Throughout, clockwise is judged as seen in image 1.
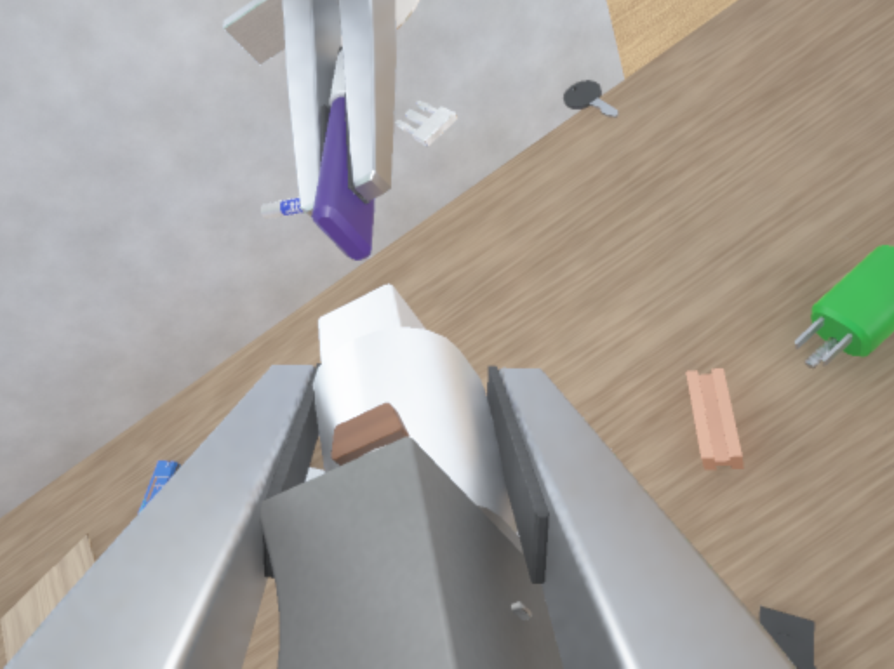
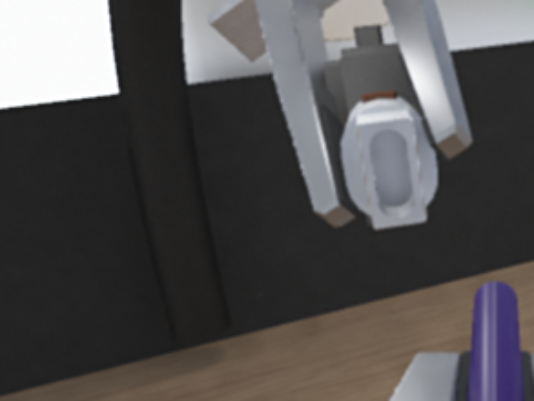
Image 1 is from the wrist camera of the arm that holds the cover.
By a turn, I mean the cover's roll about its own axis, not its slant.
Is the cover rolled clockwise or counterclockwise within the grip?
Counterclockwise

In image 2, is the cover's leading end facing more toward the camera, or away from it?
Toward

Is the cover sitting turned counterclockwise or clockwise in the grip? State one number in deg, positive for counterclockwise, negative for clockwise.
28

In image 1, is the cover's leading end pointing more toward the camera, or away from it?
Away
